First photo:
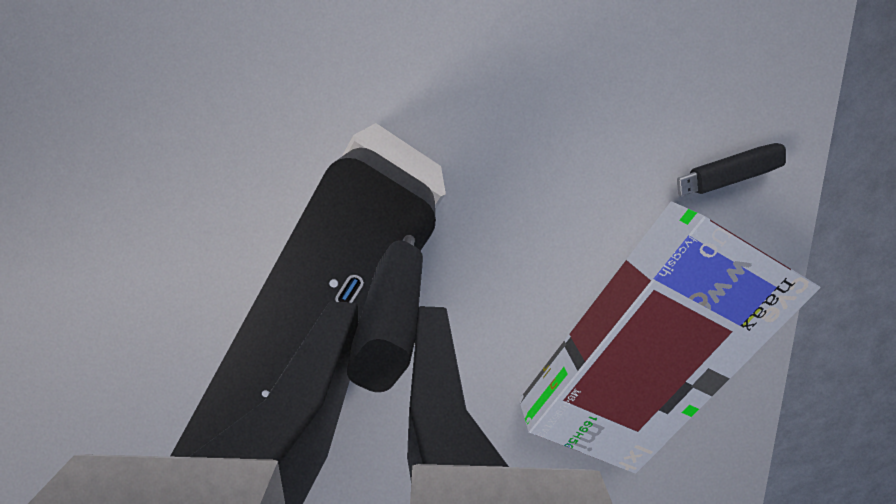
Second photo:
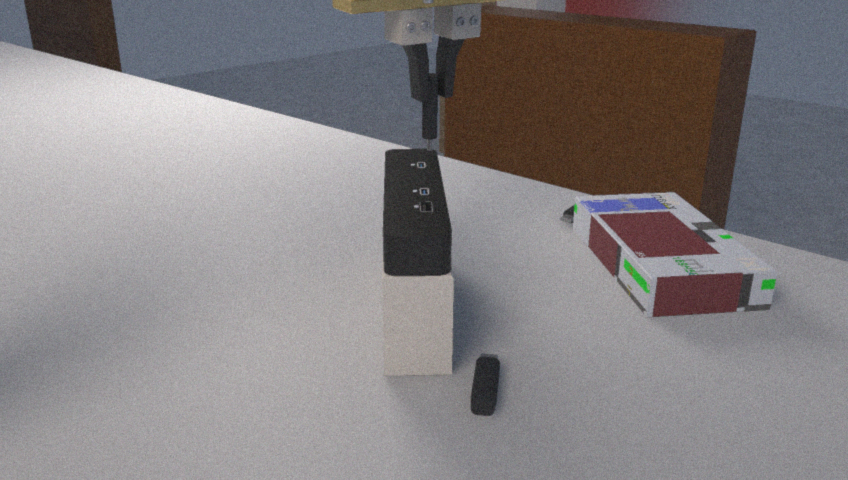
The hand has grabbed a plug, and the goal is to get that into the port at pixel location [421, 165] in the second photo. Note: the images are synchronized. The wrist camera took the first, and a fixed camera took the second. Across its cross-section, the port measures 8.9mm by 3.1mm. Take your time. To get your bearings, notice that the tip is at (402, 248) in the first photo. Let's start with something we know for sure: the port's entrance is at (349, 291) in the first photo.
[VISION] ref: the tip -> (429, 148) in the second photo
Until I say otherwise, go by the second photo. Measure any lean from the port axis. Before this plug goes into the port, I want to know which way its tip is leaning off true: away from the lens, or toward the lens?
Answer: Away from the lens
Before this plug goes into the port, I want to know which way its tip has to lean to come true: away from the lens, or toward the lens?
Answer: Toward the lens
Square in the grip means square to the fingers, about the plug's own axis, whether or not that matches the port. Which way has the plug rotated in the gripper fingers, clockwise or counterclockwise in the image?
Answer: Clockwise
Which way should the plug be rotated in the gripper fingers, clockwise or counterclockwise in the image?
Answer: Counterclockwise
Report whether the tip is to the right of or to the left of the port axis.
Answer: Right
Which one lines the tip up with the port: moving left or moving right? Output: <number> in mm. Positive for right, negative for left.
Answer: -4.2
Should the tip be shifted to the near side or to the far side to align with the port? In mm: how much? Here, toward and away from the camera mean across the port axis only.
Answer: 18.7 mm to the near side
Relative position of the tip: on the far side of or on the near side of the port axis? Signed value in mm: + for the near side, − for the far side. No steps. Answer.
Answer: -18.7
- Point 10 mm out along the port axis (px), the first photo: (340, 311)
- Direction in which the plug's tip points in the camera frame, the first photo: [-0.02, -0.43, 0.90]
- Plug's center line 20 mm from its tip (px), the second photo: (429, 112)
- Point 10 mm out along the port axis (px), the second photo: (421, 146)
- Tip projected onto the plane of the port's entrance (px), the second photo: (429, 154)
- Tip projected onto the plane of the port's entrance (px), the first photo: (403, 243)
